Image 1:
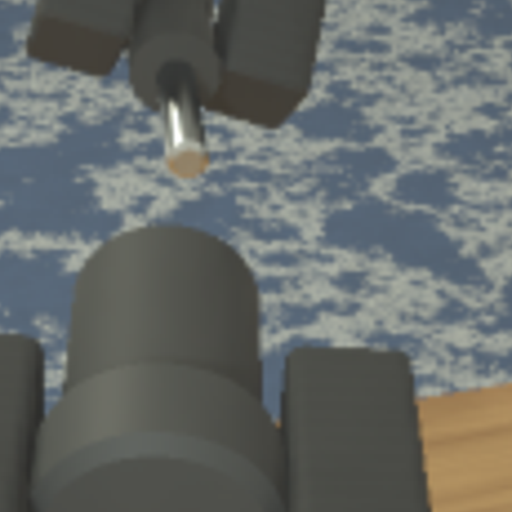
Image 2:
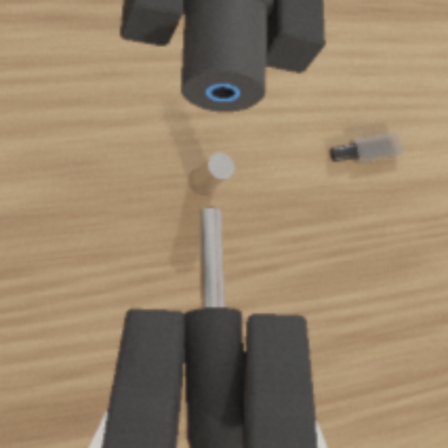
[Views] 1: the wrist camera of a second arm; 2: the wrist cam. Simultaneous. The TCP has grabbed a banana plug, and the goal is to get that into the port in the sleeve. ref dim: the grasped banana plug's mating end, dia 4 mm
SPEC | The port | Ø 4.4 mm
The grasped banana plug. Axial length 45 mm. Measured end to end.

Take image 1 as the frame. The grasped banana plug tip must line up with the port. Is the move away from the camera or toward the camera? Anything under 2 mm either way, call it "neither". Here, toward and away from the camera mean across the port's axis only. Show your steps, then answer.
Image 1: leading end at (188, 162), port at (166, 299)
Image 2: leading end at (209, 208), port at (223, 92)
Let g be the gap along the axis, d the offset away from image 1's camera, and s the offset to the right in image 1
s ≈ 1.6 mm
In image 1 it looks 12.8 mm out along the axis: 0.59 g - 0.81 d + 0.01 s = 12.8
In image 2 it looks 19.5 mm out along the axis: 0.86 g + 0.48 d - 0.15 s = 19.5
Solving: g = 22.6 mm, d = 0.7 mm
=> neither
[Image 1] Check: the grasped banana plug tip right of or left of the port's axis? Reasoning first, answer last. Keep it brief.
Leading end at (188, 162), port at (166, 299)
Gap along the axis ≈ 22.6 mm
Pushed straight in, it lands at (185, 305)
Its miss has a component of 19.0 px right
Scale that way ≈ 12.12 px/mm
Offset = 19.0 / 12.12 = 1.6 mm
=> Right
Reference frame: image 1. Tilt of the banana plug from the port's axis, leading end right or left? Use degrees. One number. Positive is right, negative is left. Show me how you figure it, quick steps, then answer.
Leading end at (188, 162)
30 mm back along its center line: (167, 23)
If it were straight, that would be at (190, 17)
The difference has a component of 22.5 px left
At about 9.24 px/mm, that's 22.5 / 9.24 = 2.4 mm
Its tail end leans asin(2.4 / 30) = 5° that way, so its leading end points right
=> +5
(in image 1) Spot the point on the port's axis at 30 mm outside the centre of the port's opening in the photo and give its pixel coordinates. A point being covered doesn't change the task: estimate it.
(172, 117)
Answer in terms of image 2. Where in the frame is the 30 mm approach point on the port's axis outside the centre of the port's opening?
(217, 250)
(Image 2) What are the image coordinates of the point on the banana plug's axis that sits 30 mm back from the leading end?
(215, 387)
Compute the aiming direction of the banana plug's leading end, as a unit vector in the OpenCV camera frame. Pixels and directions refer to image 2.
[-0.01, -0.96, 0.28]
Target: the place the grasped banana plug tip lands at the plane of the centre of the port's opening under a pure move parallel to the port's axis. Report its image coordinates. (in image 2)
(213, 92)
